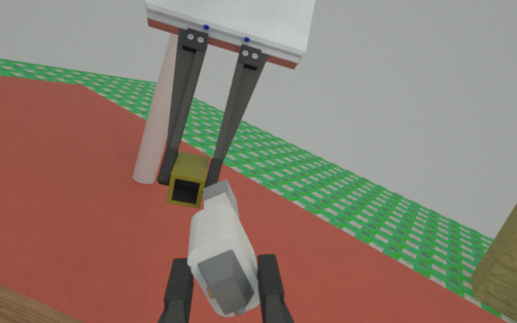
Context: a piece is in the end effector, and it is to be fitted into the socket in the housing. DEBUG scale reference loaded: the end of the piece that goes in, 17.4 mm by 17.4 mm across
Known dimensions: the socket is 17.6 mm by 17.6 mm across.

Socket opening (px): (185, 191)
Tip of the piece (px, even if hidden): (220, 193)
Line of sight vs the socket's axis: 29 deg
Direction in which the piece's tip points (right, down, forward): [-0.14, -0.34, 0.93]
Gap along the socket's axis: 2 mm
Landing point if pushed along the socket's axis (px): (220, 191)
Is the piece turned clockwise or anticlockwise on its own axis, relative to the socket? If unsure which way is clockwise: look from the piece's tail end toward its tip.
Anticlockwise
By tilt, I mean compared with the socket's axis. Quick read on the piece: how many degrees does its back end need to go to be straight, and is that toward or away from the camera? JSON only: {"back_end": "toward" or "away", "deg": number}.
{"back_end": "away", "deg": 4}
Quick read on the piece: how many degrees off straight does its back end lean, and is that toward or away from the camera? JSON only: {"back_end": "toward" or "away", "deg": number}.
{"back_end": "toward", "deg": 4}
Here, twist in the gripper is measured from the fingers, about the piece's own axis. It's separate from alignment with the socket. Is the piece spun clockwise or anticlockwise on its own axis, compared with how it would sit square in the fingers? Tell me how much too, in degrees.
22 deg anticlockwise
